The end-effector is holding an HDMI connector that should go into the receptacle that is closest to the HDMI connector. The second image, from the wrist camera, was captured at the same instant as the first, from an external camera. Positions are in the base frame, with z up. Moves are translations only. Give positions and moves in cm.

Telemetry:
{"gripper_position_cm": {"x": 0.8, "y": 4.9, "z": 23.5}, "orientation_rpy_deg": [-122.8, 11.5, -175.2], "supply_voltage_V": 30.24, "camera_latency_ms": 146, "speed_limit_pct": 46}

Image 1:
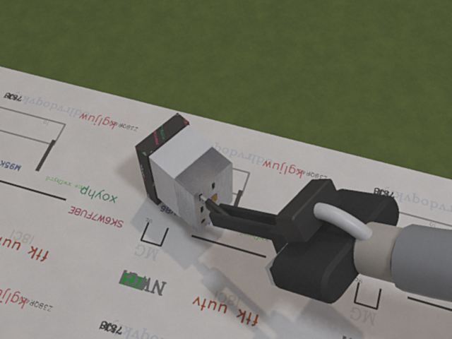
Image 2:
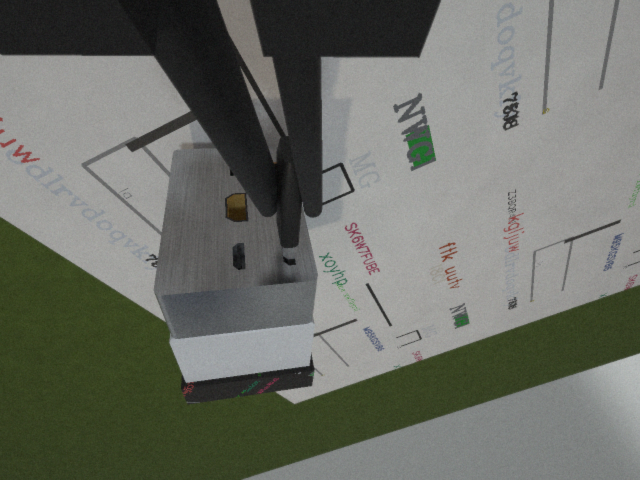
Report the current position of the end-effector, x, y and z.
{"x": 0.8, "y": 4.9, "z": 23.5}

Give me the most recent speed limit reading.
46%
